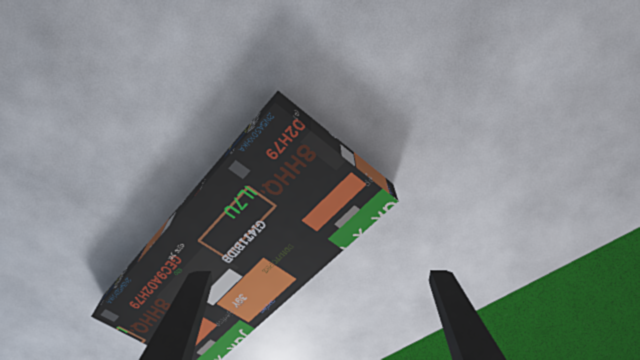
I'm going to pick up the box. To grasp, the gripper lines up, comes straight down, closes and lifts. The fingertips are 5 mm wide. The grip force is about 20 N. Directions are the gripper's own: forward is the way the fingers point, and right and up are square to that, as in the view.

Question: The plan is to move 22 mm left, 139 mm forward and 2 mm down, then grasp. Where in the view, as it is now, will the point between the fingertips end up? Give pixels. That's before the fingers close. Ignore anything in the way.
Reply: [281, 123]

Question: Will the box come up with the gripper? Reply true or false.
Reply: false

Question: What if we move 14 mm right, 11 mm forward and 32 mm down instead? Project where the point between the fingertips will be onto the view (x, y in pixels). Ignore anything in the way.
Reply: [355, 319]

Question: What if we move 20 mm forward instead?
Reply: [320, 239]

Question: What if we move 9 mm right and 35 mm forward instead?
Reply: [342, 216]
